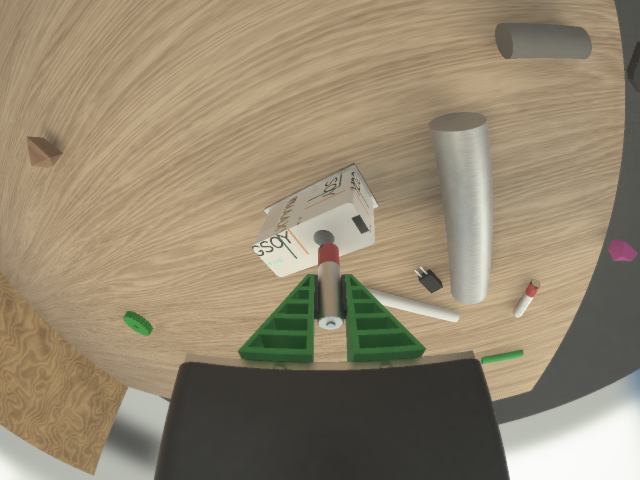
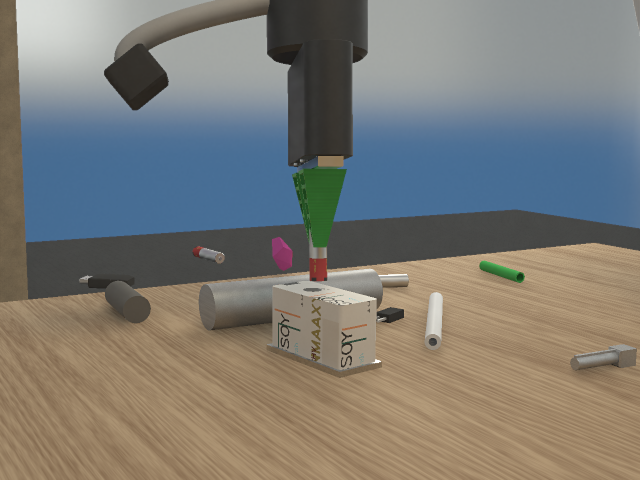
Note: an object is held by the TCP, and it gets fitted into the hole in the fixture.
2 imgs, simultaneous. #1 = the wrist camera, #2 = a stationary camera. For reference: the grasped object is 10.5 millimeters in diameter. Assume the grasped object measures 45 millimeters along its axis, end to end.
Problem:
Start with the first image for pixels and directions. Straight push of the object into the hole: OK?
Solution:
No. Swing the object's back end 7.3° left, pivoting on its tip. Shift the object 3 mm left and 3 mm to the near side. Then guide it straight in.
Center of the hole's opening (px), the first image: [323, 238]
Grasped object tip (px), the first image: [328, 250]
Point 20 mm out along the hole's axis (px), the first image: [318, 265]
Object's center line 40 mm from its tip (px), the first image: [330, 315]
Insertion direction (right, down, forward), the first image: [0.13, -0.63, 0.76]
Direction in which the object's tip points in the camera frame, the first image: [0.00, -0.64, 0.77]
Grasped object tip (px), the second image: [318, 281]
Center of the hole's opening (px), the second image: [312, 289]
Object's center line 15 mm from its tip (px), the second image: [318, 255]
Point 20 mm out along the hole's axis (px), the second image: [312, 256]
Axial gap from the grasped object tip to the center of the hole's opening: 5 mm
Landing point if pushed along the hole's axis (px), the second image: [318, 288]
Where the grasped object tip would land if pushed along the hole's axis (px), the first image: [329, 244]
